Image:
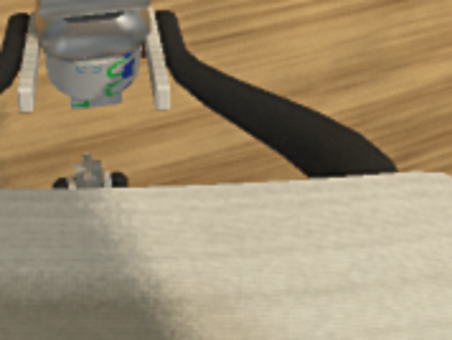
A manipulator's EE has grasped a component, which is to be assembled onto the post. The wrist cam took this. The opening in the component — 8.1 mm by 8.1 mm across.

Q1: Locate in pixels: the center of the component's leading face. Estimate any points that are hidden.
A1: (93, 84)
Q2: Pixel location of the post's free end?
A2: (87, 164)
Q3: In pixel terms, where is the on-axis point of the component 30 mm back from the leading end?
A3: (92, 22)
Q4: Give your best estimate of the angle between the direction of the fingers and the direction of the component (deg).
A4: 52°
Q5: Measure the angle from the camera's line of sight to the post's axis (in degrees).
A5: 17°
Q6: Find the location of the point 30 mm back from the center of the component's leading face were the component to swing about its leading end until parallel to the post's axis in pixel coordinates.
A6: (91, 23)
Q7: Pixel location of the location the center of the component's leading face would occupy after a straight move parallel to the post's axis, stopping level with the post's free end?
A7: (95, 138)
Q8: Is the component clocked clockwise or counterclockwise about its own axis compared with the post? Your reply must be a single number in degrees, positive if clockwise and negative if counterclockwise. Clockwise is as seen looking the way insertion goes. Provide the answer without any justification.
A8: 0
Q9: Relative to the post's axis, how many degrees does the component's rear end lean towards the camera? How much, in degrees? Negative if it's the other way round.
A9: 0
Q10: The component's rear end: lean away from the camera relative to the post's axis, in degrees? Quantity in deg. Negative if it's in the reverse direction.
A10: 0
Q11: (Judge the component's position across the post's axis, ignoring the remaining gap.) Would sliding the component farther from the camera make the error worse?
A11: Yes
